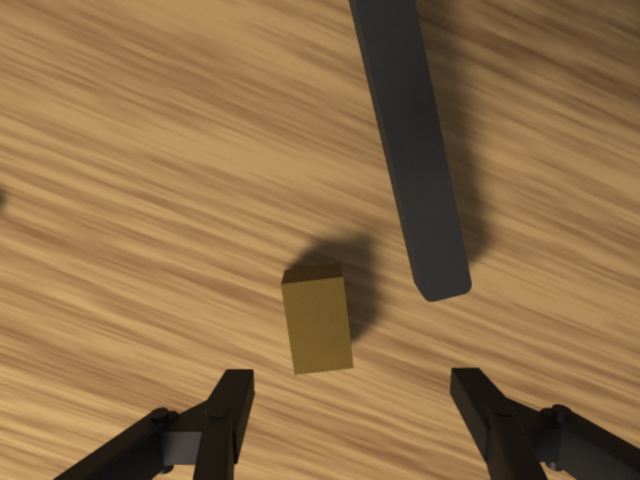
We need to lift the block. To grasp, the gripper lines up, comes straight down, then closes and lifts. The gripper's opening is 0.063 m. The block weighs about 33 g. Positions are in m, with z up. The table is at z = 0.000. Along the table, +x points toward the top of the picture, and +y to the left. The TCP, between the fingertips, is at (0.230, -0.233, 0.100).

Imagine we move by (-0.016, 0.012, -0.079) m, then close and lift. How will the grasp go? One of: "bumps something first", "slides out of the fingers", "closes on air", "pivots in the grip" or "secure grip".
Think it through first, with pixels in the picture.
Open fingertips: (254, 325) and (378, 324)
Their height above the table: 0.021 m
Way in: clear.
The fingers overlap it by 0.003 m from their tips.
Width at the pads: 0.031 m
Once gripped, the pads press on it about 5° from head-on.
Weight: about 33 g
Center of mass: (318, 317), 0.000 m horizontally from the middle of where it's gripped
The pads can hold that.
Answer: secure grip

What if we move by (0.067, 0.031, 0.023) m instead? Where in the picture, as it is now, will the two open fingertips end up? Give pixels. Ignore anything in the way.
(98, 180) and (366, 178)
